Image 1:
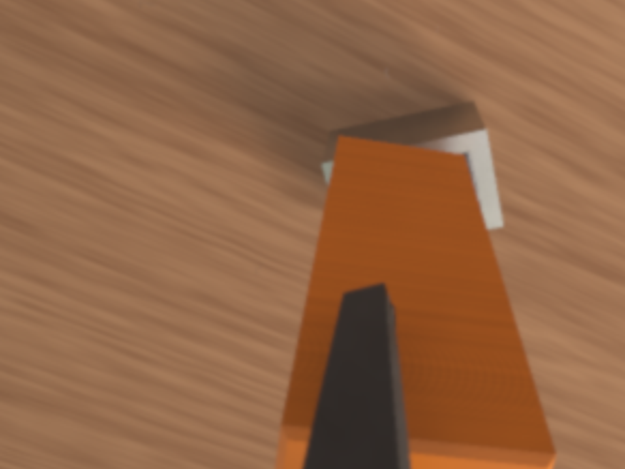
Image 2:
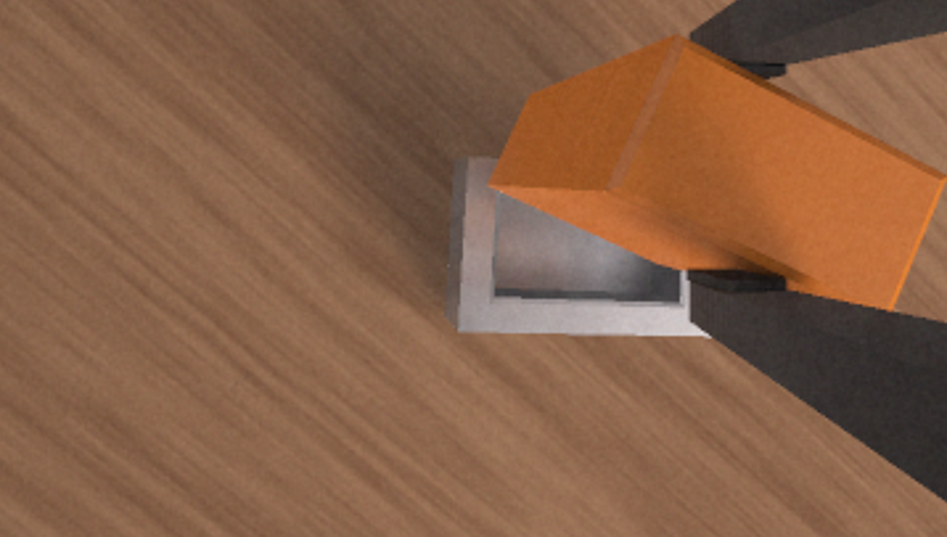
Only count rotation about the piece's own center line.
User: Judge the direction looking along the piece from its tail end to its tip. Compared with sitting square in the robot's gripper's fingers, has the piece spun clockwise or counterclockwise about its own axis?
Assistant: Clockwise
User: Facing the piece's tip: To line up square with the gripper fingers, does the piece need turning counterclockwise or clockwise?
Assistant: Clockwise
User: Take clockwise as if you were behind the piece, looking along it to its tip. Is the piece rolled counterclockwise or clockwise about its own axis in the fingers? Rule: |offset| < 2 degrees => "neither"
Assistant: Clockwise
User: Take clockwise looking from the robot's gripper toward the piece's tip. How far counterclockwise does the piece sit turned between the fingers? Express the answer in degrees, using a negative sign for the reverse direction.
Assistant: -25.0
